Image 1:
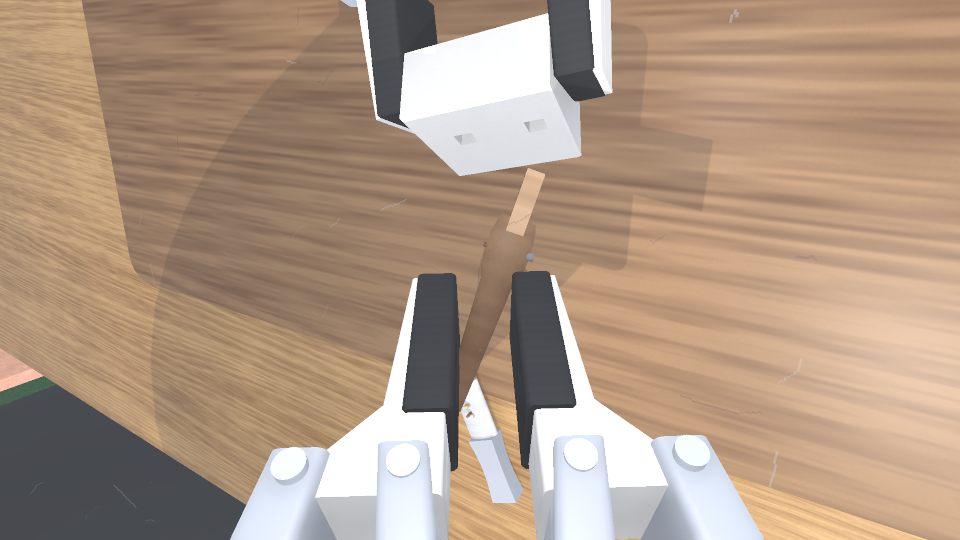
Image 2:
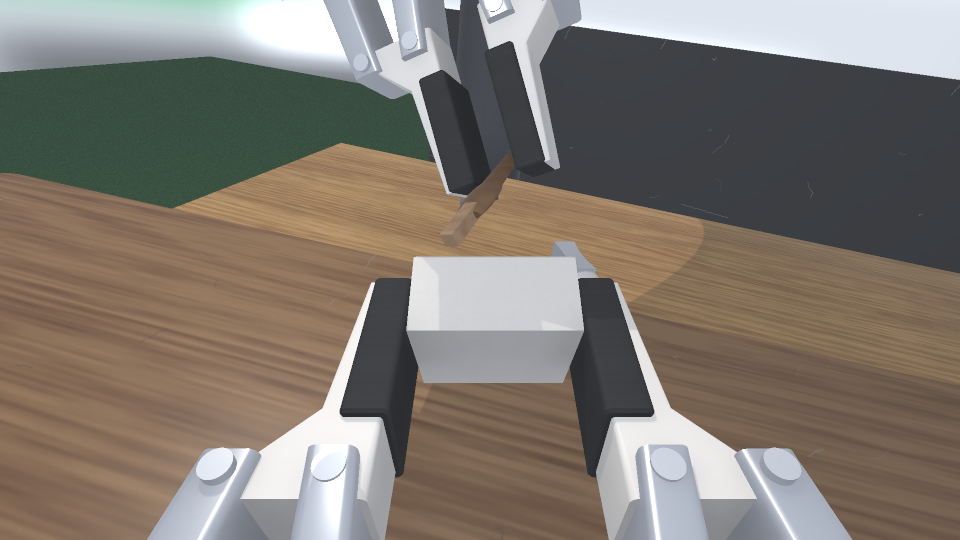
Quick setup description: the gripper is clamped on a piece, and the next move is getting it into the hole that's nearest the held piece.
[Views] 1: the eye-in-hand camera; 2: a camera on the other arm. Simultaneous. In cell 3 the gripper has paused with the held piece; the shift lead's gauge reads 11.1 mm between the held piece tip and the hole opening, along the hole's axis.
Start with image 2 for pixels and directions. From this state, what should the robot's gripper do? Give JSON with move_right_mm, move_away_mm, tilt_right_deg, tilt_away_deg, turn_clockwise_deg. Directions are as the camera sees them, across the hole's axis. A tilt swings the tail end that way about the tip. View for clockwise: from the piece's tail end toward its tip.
{"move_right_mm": 0.3, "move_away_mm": 1.0, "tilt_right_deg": -26, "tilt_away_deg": -9, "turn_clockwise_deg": -25}
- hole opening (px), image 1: x=536, y=125
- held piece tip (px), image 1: x=535, y=171
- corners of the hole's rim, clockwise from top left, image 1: x=523, y=122, x=543, y=118, x=548, y=128, x=529, y=132
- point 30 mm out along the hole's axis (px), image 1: x=536, y=263
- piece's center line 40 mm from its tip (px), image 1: x=471, y=352
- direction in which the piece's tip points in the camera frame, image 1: [0.33, -0.94, -0.10]
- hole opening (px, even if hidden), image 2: x=448, y=283
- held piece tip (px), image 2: x=448, y=240
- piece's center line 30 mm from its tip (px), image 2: x=500, y=173
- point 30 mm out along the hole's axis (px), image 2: x=453, y=183
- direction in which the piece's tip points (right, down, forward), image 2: [-0.42, 0.65, -0.64]
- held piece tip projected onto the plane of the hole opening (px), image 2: x=446, y=281
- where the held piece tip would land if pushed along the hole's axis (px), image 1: x=535, y=123
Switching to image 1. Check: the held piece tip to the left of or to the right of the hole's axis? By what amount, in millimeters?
0 mm
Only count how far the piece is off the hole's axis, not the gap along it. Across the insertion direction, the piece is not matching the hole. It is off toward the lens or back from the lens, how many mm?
Toward the lens, 1 mm.
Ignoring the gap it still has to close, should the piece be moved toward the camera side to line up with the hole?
No
